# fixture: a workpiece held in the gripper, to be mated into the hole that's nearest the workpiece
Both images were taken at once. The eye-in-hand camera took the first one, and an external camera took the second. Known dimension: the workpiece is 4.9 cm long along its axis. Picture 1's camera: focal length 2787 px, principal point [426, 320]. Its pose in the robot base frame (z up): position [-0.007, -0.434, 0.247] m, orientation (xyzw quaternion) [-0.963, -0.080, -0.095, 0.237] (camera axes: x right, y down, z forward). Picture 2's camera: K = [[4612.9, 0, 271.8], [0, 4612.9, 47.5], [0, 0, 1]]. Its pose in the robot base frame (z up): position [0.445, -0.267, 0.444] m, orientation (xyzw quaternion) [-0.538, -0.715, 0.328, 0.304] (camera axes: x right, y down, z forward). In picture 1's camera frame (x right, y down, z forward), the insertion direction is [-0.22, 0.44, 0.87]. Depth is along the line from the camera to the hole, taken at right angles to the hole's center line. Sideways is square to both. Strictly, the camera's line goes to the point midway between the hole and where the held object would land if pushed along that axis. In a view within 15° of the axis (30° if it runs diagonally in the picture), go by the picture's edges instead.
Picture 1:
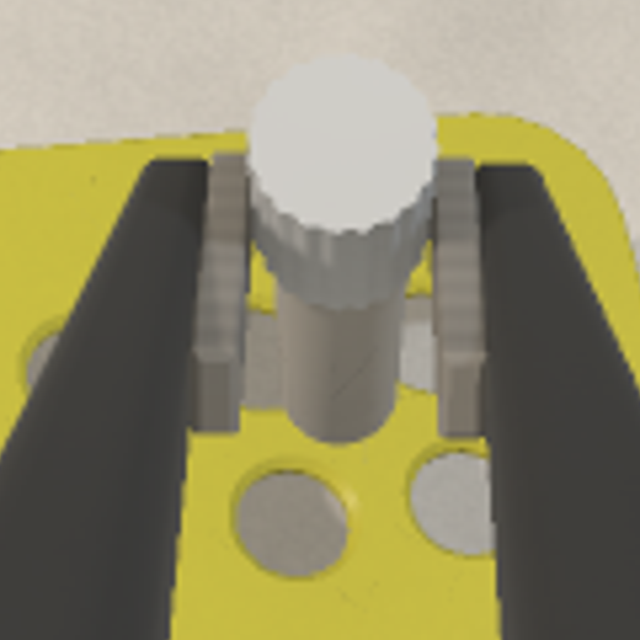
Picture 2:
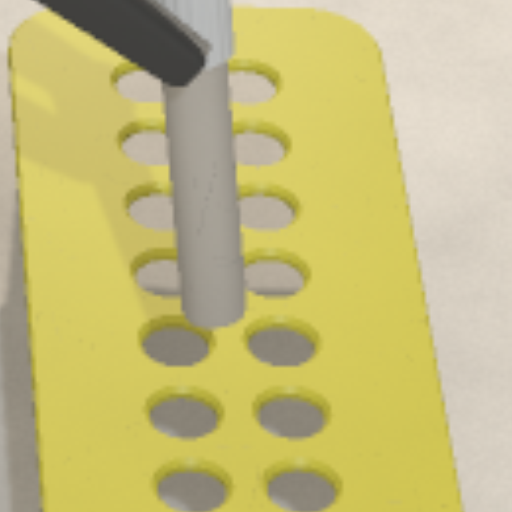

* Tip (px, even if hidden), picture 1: [339, 392]
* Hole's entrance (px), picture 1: [295, 517]
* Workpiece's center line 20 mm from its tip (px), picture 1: [340, 307]
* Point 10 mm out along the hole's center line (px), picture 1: [320, 464]
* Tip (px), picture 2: [215, 314]
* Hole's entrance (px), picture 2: [184, 411]
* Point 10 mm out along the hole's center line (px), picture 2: [190, 351]
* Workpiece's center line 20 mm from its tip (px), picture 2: [202, 169]
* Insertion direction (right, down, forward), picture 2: [-0.08, 0.80, 0.60]
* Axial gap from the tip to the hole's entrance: 16.6 mm
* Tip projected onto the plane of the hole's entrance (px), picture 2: [205, 414]
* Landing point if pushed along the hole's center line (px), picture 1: [296, 485]
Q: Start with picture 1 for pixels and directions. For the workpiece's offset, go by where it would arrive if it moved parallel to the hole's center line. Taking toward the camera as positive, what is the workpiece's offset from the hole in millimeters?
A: -2.5 mm
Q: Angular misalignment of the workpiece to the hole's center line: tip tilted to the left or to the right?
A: Right
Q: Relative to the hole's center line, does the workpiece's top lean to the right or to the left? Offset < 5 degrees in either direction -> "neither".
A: Left
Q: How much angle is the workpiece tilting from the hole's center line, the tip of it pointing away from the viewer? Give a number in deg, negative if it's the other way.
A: 13
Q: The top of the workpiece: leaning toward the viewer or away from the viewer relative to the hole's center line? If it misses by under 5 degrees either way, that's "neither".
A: Toward
